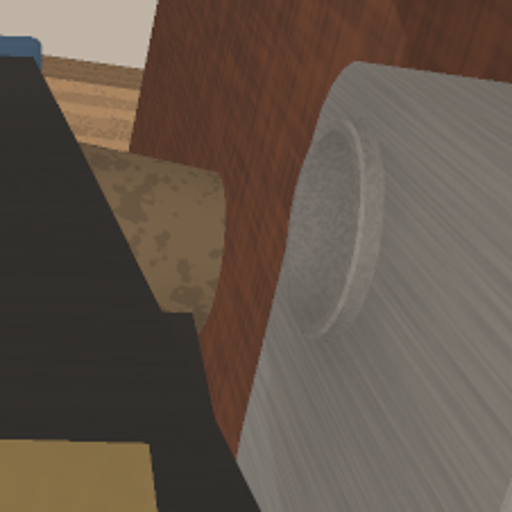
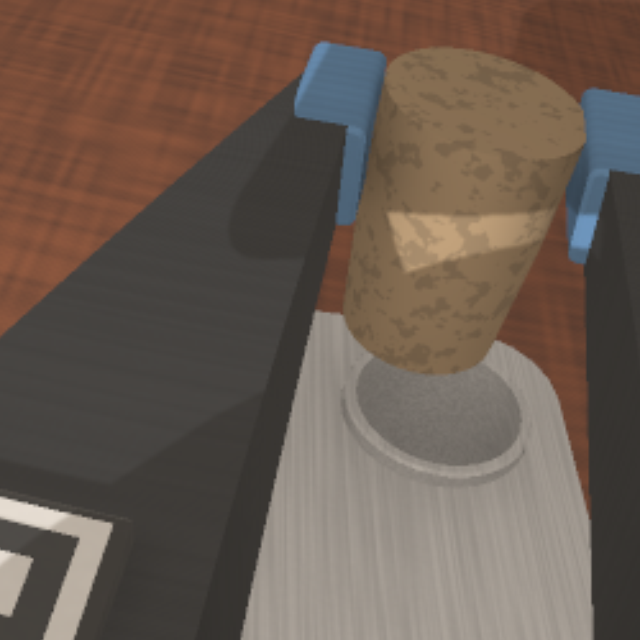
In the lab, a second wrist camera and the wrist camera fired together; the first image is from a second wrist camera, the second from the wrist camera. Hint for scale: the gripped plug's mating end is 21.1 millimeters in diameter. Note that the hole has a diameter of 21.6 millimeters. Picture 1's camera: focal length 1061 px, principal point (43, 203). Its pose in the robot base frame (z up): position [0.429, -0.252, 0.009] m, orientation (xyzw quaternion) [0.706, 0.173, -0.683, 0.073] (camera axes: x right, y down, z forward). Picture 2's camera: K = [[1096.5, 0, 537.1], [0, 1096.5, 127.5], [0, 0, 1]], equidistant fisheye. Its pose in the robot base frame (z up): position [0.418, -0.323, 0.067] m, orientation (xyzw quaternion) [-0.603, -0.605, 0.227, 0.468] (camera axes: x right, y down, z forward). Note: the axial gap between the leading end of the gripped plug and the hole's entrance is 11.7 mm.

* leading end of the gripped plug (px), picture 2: (418, 320)
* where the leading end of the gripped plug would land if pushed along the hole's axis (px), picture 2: (397, 389)
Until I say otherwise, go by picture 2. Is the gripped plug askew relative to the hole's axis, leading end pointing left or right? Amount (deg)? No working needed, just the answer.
0°
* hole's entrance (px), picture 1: (319, 227)
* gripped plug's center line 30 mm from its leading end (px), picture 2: (485, 109)
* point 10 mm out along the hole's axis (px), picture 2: (459, 345)
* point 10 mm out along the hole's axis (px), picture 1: (230, 215)
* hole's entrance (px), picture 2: (439, 402)
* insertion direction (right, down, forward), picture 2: [-0.29, 0.84, 0.46]
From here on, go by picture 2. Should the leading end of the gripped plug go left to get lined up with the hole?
no
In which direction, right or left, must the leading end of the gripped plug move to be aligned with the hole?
right
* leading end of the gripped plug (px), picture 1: (203, 253)
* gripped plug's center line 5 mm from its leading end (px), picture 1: (160, 247)
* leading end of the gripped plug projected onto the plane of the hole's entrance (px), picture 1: (305, 266)
